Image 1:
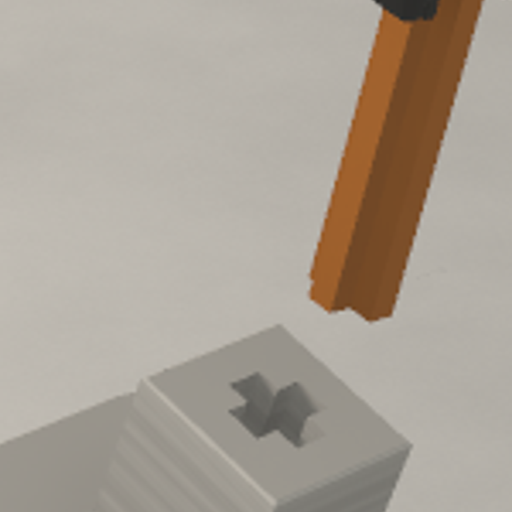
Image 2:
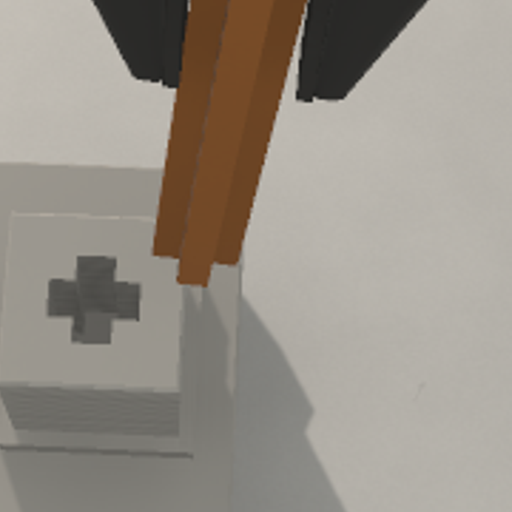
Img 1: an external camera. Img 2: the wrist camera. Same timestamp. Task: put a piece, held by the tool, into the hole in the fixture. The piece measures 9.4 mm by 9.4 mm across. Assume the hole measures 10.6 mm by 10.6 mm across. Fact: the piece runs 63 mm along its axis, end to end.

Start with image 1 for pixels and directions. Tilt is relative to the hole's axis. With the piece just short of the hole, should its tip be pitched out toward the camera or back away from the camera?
Back away from the camera

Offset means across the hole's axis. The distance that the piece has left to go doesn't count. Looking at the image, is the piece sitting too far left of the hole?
No

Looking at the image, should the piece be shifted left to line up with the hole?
Yes

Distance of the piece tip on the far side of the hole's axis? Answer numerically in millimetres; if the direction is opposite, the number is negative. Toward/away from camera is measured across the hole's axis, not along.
+11.7

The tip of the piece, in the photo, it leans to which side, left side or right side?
right

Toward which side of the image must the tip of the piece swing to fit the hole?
Left
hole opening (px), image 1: [277, 409]
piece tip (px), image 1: [350, 296]
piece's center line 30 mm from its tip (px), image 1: [419, 50]
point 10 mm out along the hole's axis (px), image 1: [305, 339]
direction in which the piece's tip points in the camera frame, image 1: [-0.19, 0.88, 0.43]
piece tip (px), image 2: [196, 247]
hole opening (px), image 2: [93, 299]
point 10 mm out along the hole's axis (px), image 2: [89, 270]
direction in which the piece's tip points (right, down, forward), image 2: [-0.14, 0.28, 0.95]
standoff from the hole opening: 8.6 mm
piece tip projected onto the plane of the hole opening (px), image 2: [194, 272]
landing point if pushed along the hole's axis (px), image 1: [326, 356]

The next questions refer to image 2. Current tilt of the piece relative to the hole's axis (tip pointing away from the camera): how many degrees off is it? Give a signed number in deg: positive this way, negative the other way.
-7.7

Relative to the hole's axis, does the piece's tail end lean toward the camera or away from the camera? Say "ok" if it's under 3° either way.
away
